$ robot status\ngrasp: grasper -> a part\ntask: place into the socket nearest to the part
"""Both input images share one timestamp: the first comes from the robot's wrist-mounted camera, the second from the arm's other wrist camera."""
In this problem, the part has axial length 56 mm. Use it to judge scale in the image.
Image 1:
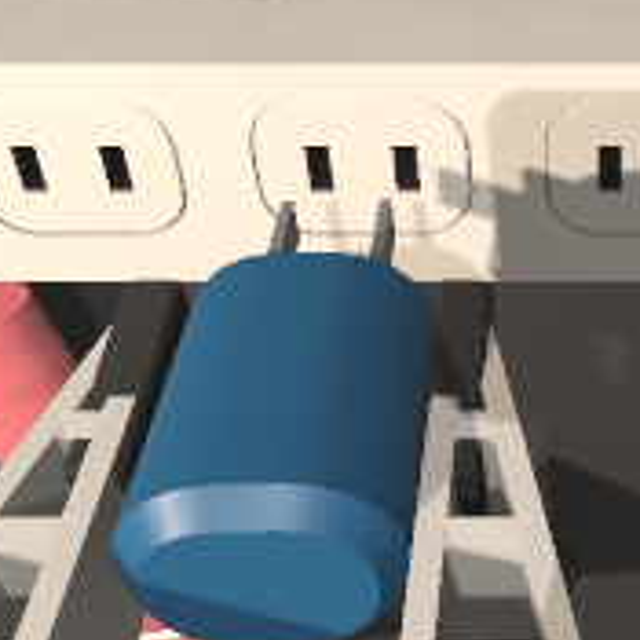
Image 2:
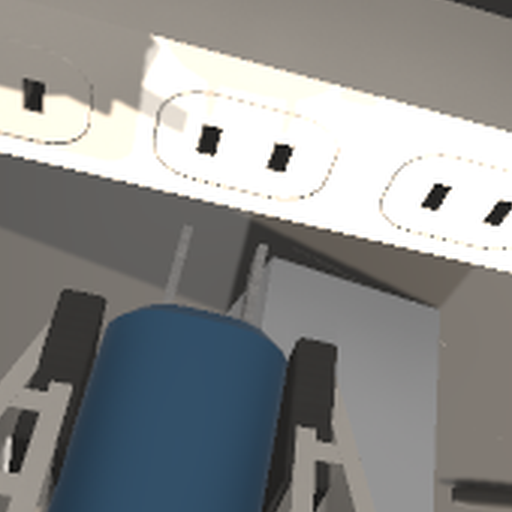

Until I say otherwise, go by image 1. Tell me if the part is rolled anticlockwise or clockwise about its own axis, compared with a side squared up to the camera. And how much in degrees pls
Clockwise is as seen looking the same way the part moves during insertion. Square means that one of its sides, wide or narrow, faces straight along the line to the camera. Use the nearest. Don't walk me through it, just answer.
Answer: 16° anticlockwise
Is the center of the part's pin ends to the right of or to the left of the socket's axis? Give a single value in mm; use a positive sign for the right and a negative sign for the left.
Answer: -1
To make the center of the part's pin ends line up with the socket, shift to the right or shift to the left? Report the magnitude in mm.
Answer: 1 mm right
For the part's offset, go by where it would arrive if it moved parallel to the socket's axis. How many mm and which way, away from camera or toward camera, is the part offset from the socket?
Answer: 4 mm toward the camera.
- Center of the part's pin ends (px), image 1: (339, 217)
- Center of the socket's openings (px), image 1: (363, 169)
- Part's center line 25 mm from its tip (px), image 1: (310, 354)
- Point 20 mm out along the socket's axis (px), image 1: (339, 259)
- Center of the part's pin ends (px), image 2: (223, 243)
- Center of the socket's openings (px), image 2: (244, 149)
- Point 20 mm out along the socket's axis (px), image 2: (225, 244)
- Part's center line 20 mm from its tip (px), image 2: (197, 349)
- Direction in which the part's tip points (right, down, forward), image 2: [0.09, -0.79, 0.60]
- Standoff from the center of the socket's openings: 17 mm
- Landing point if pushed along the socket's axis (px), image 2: (239, 164)
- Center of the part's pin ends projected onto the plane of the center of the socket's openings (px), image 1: (359, 143)
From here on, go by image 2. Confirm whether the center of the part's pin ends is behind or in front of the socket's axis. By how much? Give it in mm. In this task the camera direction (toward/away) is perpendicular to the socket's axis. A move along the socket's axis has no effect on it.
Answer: 5 mm behind
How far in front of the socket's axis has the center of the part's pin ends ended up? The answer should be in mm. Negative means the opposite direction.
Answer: -5
